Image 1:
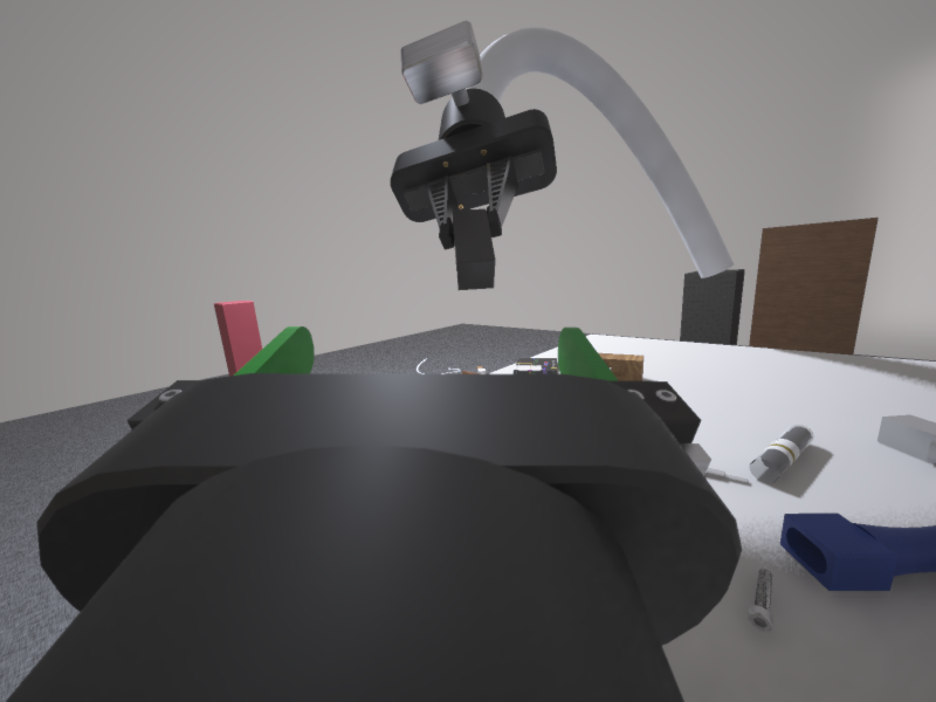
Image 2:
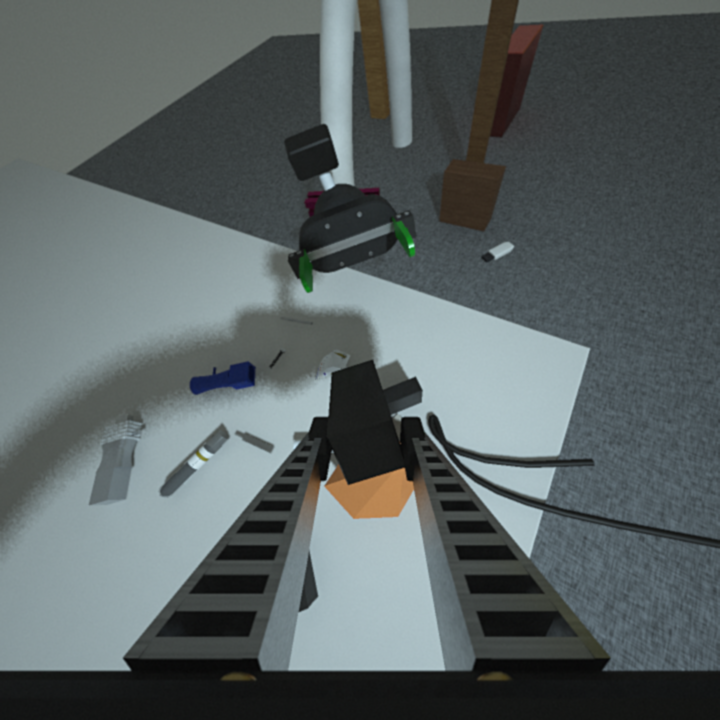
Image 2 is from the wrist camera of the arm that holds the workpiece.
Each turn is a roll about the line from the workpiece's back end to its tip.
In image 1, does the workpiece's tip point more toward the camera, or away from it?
Toward
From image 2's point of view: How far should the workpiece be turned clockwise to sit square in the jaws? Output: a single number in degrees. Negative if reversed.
16.8
